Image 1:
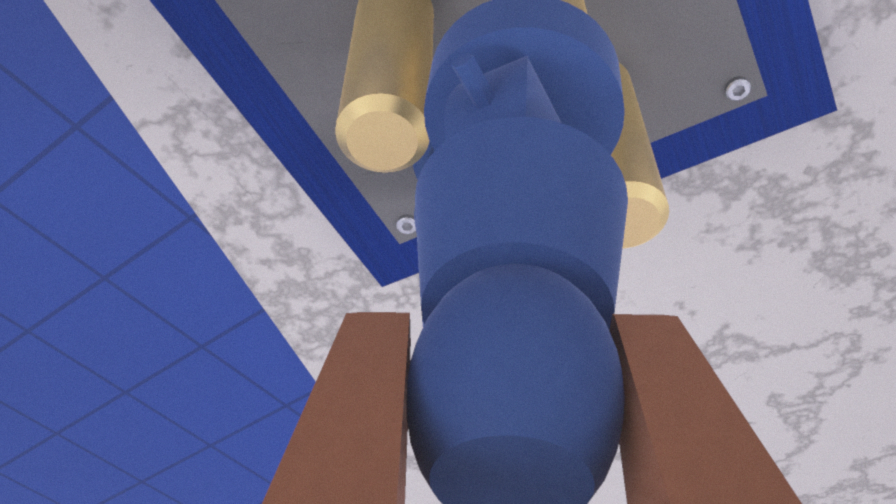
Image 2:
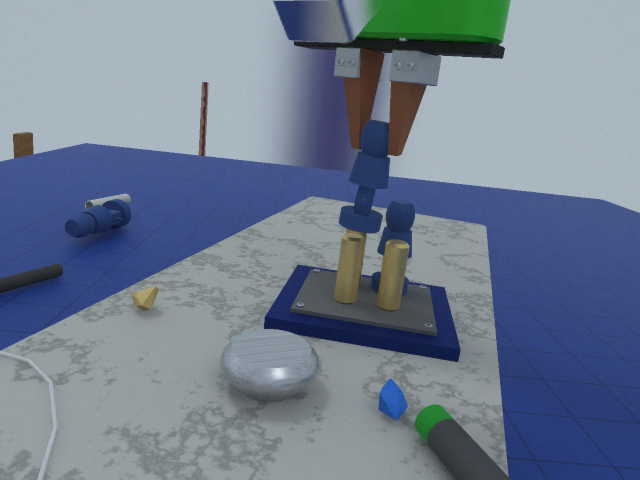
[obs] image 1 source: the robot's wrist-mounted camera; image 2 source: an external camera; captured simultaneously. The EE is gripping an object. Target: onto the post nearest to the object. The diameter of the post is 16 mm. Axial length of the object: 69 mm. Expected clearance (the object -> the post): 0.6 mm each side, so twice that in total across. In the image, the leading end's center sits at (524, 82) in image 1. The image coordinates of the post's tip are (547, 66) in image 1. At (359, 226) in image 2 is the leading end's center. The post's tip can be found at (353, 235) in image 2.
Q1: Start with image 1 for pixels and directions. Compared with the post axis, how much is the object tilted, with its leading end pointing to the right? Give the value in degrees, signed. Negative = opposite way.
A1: 5

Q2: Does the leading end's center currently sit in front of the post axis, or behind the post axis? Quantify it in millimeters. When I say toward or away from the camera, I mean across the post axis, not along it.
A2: 2.7 mm in front
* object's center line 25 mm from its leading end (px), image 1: (520, 184)
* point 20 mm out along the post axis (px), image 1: (559, 139)
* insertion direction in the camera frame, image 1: [0.00, -0.67, 0.74]
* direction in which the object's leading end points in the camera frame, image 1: [0.08, -0.67, 0.74]
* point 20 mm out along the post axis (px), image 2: (357, 206)
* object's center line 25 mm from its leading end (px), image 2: (366, 189)
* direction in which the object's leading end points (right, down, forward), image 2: [-0.18, 0.93, 0.31]
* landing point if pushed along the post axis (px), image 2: (357, 237)
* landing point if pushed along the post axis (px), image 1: (521, 56)
